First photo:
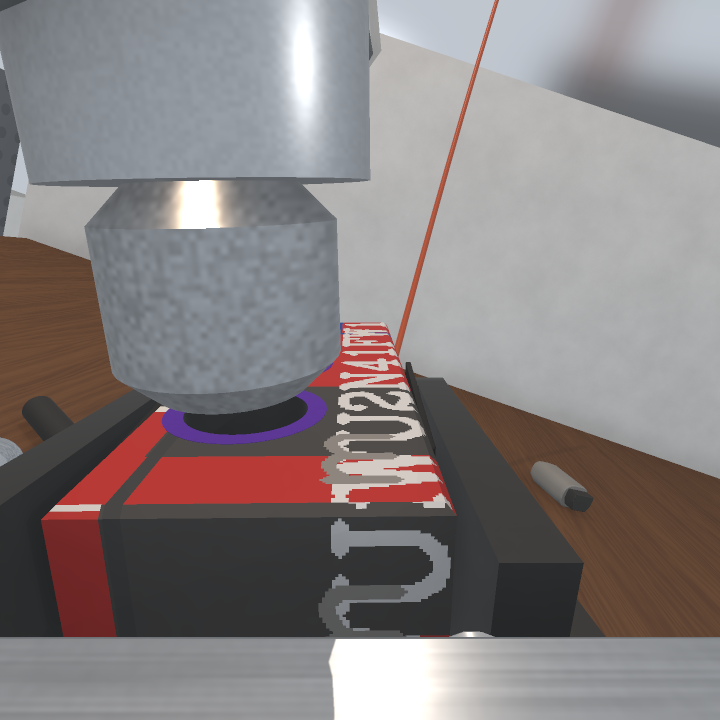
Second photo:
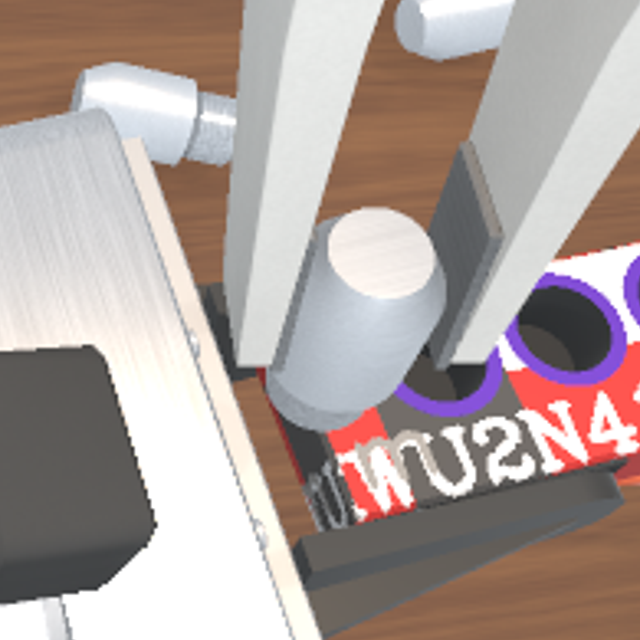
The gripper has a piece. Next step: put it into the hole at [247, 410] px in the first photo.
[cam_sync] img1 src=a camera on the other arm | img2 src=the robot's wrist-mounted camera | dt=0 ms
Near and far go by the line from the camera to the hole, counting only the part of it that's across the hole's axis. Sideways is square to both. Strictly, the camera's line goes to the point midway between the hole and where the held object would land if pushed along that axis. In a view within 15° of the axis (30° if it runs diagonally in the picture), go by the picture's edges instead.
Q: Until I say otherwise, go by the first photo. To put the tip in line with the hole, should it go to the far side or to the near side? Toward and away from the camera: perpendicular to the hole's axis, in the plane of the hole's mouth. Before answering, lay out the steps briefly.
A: The first photo: tip at (235, 382), hole at (247, 410)
The second photo: tip at (314, 389), hole at (438, 357)
Let g be the gap along the axis, d the offset away from the first photo's camera, and s the offset to the right in the first photo
s ≈ -1.0 mm
In the first photo it looks 2.1 mm out along the axis: 0.94 g + 0.35 d = 2.1
In the second photo it looks -14.8 mm out along the axis: 0.56 g + 0.77 d - 0.3 s = -14.8
Solving: g = 13.1 mm, d = -29.1 mm
=> far side

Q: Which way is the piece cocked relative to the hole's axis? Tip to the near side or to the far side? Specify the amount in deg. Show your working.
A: Tip at (235, 382)
20 mm back along its center line: (203, 79)
If it were straight, that would be at (214, 84)
The difference has a component of 4.9 px to the near side
At about 4.47 px/mm, that's 4.9 / 4.47 = 1.1 mm
Its rear end leans asin(1.1 / 20) = 3° that way, so its tip points to the far side
=> far side, 3 deg

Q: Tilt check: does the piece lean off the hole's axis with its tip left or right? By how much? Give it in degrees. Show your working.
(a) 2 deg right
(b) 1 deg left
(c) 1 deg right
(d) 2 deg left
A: Tip at (235, 382)
20 mm back along its center line: (203, 79)
If it were straight, that would be at (214, 84)
The difference has a component of 10.4 px left
At about 16.65 px/mm, that's 10.4 / 16.65 = 0.6 mm
Its rear end leans asin(0.6 / 20) = 2° that way, so its tip points right
=> a
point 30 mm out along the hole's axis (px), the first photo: (232, 178)
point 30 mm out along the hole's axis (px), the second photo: (511, 265)
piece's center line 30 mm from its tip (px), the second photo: (362, 291)
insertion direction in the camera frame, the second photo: [-0.08, 0.45, 0.89]
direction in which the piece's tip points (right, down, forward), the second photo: [-0.02, 0.45, 0.89]
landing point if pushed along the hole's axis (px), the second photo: (292, 424)
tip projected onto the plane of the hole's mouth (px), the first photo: (245, 535)
